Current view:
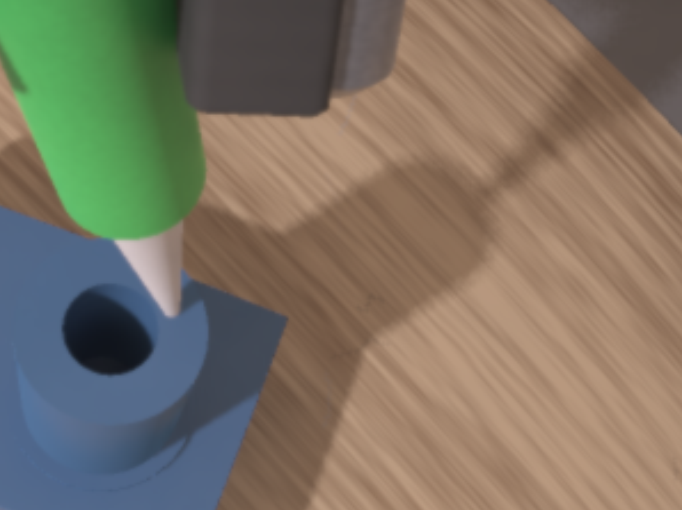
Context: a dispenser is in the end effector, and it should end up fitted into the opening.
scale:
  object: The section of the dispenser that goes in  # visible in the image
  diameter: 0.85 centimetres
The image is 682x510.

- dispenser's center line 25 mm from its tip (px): (140, 202)
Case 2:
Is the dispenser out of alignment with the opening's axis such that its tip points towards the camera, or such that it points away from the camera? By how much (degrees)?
2° towards
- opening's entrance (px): (110, 329)
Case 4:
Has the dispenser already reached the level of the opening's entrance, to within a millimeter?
yes
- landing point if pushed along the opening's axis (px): (171, 310)
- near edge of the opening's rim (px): (100, 374)
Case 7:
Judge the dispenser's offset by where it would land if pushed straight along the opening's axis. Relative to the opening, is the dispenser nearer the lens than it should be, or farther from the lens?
Farther
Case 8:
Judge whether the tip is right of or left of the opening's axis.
right
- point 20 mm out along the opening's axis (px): (119, 264)
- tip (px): (171, 309)
